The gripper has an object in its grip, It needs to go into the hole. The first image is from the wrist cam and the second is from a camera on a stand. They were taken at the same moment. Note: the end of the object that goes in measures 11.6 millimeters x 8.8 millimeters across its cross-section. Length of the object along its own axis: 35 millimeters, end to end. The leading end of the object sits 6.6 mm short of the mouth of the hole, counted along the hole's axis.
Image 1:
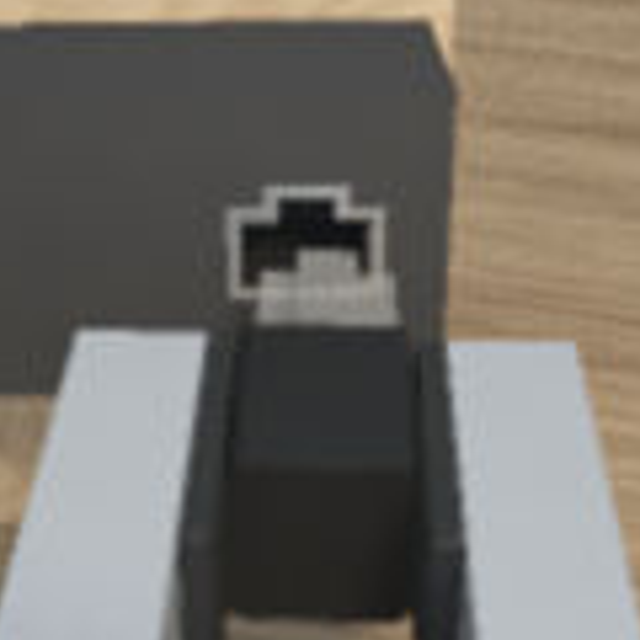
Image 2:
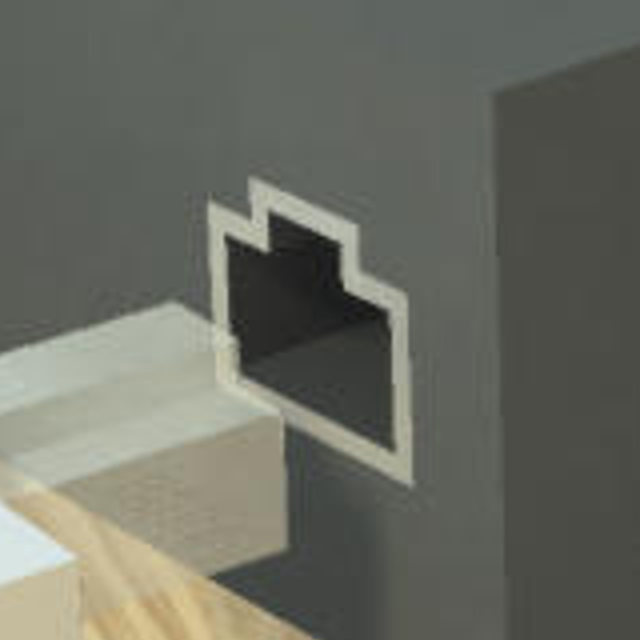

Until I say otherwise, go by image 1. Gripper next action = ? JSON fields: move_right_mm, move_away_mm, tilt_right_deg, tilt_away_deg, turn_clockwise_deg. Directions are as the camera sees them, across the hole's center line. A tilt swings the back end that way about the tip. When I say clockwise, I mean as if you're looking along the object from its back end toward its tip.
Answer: {"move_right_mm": -1.3, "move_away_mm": -2.0, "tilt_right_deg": 4, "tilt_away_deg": 0, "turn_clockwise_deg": 0}

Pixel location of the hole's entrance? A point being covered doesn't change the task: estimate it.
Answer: (306, 253)

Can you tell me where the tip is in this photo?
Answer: (327, 305)

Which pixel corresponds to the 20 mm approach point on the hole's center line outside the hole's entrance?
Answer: (319, 367)

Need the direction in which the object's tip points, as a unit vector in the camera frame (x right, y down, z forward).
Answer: [0.02, -0.41, 0.91]

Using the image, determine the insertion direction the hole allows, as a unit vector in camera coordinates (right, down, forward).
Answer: [-0.06, -0.40, 0.91]

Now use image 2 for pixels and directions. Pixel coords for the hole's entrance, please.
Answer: (309, 341)

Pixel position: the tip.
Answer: (215, 432)

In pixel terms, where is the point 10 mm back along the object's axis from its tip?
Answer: (20, 495)

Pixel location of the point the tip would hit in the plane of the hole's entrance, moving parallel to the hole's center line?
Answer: (332, 389)

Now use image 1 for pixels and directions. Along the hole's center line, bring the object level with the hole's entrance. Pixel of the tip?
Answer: (322, 270)

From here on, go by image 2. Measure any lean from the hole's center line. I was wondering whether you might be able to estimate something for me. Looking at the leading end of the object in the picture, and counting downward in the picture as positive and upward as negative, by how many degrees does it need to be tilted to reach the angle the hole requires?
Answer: -2°

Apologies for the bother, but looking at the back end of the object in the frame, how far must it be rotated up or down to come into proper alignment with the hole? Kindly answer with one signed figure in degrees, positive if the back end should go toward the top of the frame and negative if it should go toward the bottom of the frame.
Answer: -2°

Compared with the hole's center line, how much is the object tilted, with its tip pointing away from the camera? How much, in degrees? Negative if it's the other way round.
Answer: -4

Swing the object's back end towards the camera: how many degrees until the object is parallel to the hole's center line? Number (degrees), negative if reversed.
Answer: 4
